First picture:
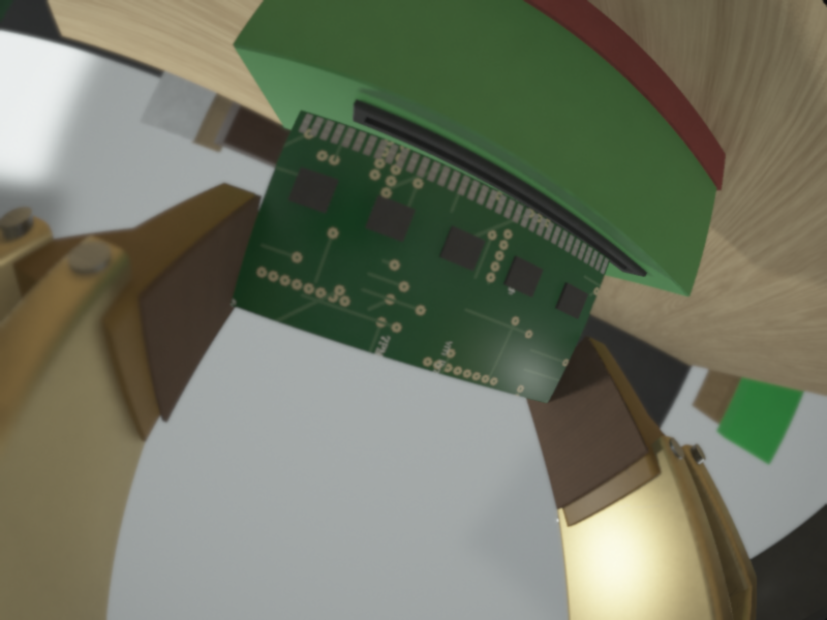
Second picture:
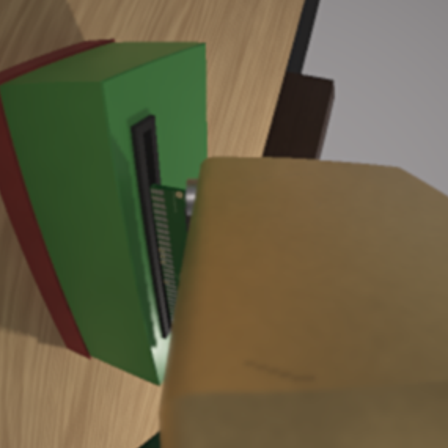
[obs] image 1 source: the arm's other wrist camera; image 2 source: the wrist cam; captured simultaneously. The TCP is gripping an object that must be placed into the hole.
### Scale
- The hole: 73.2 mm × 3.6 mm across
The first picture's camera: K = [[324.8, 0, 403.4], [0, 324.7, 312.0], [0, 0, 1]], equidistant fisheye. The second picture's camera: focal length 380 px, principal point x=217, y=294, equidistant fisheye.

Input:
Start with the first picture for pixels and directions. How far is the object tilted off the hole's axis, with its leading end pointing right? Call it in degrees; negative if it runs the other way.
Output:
-1
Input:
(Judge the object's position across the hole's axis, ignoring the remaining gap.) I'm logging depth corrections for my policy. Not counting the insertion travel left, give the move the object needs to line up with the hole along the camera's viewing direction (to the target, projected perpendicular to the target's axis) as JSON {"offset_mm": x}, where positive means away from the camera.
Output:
{"offset_mm": 8.1}
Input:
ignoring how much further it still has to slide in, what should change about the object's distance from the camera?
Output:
make it farther
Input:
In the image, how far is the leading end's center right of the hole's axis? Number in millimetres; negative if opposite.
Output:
-9.3
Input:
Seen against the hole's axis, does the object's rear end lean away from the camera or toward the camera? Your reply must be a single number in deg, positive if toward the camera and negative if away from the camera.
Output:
-1
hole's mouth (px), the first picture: x=527, y=200
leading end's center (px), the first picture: x=483, y=183
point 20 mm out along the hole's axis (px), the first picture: x=491, y=286
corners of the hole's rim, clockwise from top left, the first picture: x=364, y=115, x=633, y=272, x=623, y=270, x=364, y=122
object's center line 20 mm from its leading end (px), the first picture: x=444, y=282
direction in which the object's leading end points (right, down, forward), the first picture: [0.36, -0.92, -0.17]
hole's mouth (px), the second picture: x=160, y=248
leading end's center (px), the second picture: x=166, y=287
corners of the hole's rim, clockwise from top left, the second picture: x=142, y=133, x=151, y=127, x=173, y=323, x=168, y=330
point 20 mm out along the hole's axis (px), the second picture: x=223, y=266
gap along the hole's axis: 3.0 mm
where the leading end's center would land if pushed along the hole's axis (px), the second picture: x=158, y=285
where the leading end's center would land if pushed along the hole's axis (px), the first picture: x=488, y=170
